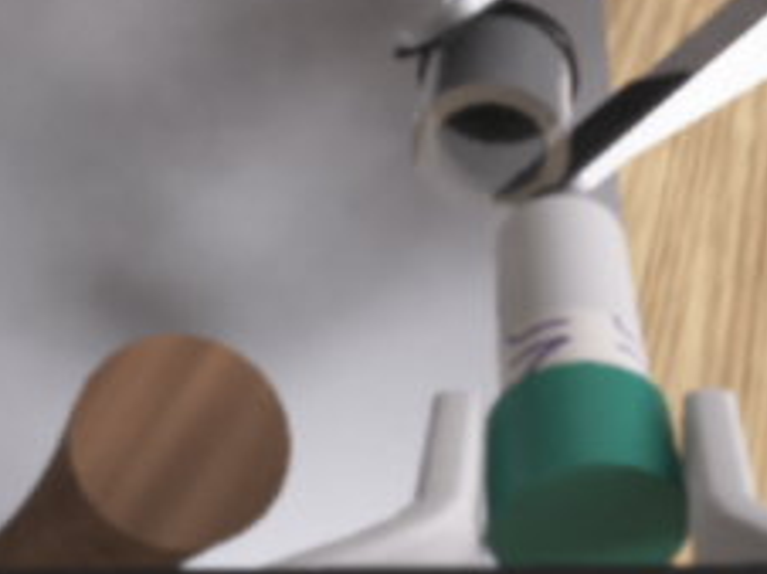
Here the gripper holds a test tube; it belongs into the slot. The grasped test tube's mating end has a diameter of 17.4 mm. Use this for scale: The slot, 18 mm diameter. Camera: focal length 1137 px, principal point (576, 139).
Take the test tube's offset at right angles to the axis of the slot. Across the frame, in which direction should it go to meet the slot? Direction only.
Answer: left
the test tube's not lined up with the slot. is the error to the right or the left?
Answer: to the right
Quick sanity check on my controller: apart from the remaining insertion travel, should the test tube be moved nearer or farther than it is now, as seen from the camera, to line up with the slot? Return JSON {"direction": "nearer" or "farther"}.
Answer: {"direction": "farther"}
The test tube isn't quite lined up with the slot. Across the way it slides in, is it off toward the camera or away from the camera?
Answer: toward
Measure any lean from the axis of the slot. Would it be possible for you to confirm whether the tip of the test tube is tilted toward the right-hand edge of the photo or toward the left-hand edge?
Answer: It is tilted toward the left-hand edge.
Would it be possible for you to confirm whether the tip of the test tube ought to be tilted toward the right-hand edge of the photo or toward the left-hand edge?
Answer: It ought to be tilted toward the right-hand edge.
